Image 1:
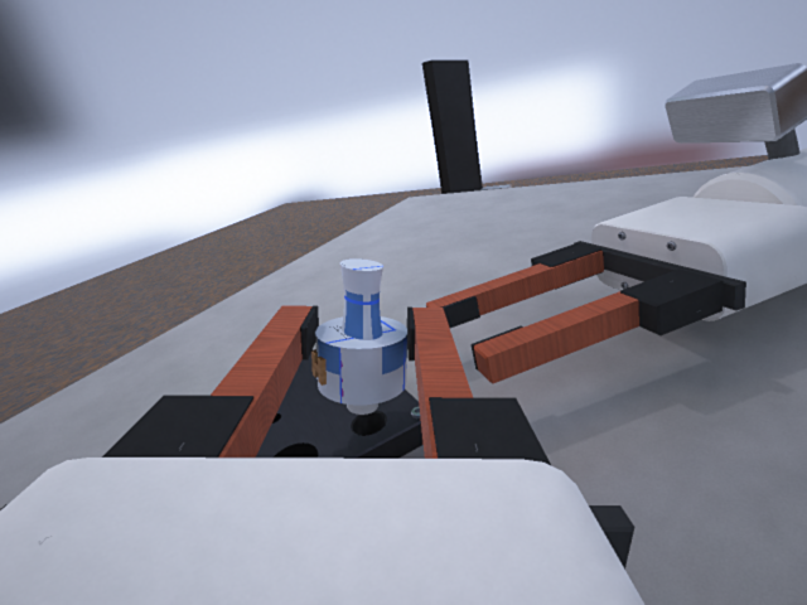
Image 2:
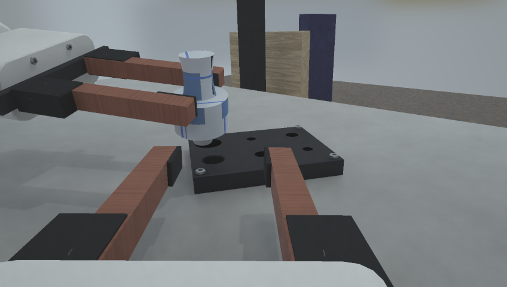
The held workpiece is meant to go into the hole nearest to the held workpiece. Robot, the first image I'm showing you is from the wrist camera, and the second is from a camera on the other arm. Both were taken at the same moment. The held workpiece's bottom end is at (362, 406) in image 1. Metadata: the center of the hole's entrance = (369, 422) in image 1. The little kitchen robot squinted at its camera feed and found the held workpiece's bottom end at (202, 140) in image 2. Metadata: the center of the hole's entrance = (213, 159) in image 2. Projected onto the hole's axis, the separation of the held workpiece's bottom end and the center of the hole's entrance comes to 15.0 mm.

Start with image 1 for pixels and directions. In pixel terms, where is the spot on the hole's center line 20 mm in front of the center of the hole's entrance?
(359, 388)
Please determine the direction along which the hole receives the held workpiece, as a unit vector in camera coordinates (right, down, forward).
[0.19, 0.90, 0.40]
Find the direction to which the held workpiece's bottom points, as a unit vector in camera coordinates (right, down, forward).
[-0.02, 0.95, 0.30]
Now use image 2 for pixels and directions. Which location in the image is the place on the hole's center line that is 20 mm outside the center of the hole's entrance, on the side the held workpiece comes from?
(211, 134)
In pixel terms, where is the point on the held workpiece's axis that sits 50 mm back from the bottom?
(198, 77)
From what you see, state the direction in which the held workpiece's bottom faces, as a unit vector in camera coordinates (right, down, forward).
[-0.02, 0.84, 0.54]
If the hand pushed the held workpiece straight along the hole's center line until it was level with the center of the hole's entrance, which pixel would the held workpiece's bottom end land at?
(204, 159)
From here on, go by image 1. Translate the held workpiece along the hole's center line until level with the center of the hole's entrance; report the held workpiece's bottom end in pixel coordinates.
(369, 431)
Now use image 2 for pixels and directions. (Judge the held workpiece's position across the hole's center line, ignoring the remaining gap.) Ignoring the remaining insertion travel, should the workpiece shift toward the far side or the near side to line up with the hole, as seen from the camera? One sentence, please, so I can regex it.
It should shift toward the near side.
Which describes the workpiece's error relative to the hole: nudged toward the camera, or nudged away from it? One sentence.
It's nudged away from the camera.
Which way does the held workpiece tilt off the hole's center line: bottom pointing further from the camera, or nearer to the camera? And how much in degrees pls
Further, 13.5 degrees
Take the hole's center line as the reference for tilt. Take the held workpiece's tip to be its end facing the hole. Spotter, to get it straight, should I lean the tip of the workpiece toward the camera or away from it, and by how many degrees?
Toward the camera, 13.5°
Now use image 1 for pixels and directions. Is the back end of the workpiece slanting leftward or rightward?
It slants rightward.
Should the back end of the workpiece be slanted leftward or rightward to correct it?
It should be slanted leftward.
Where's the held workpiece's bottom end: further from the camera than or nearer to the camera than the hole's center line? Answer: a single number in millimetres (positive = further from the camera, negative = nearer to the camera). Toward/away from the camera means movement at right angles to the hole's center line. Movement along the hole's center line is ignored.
-6.8
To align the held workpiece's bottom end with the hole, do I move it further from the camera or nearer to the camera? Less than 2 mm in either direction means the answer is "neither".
Further
